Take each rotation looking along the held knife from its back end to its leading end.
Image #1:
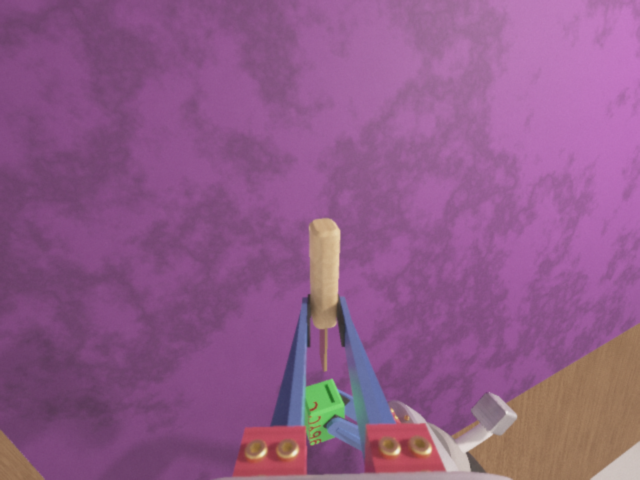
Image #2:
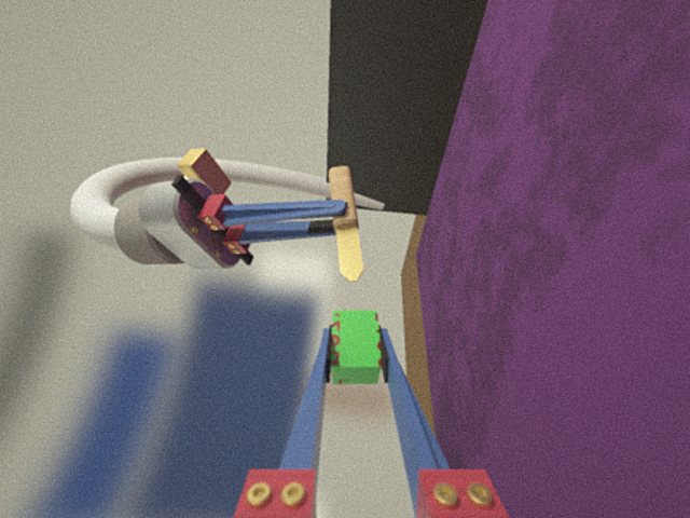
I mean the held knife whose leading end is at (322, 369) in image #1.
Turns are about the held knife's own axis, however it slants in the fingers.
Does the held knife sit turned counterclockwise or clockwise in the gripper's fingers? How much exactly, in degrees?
counterclockwise, 12°
